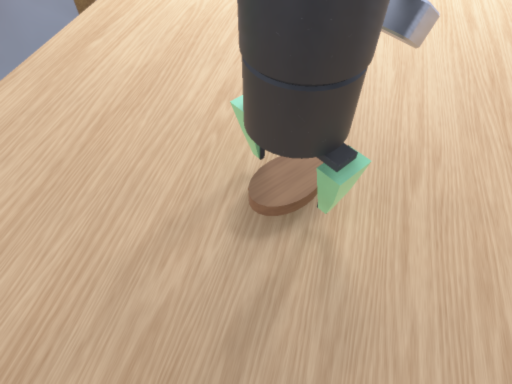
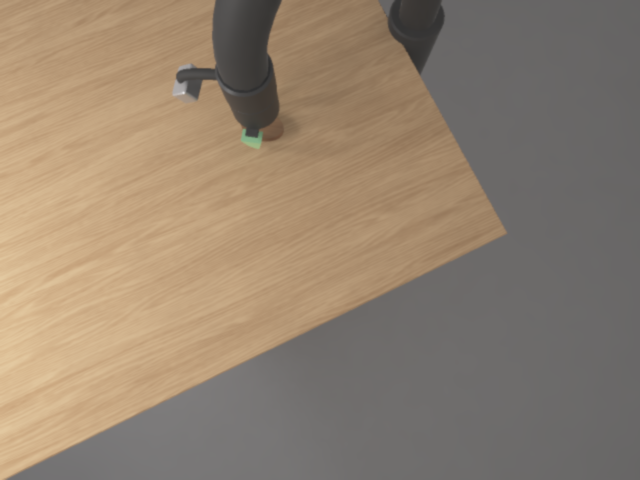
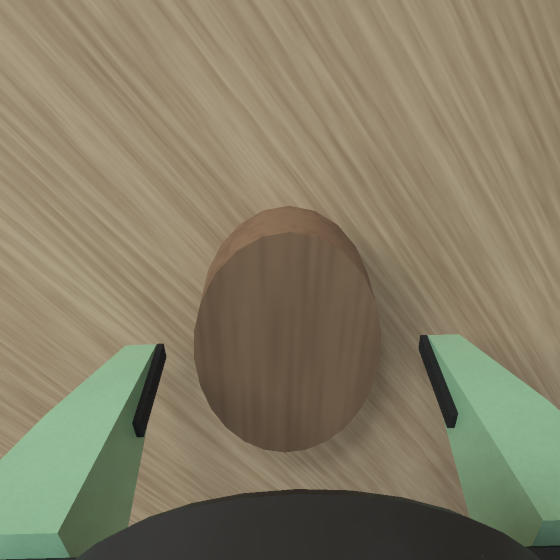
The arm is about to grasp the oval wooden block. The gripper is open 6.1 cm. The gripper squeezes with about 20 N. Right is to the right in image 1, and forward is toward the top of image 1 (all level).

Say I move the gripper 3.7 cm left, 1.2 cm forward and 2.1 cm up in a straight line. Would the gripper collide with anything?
No
